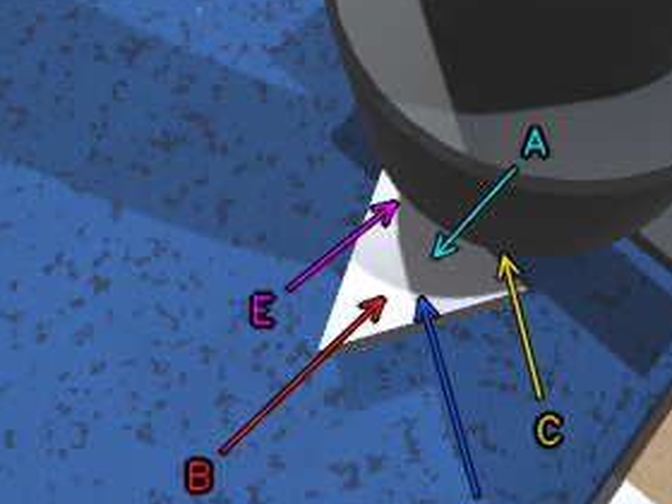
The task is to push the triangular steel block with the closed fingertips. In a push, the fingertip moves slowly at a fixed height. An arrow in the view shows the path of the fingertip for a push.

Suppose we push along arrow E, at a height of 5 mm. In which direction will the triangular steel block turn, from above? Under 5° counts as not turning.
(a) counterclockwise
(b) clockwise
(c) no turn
b
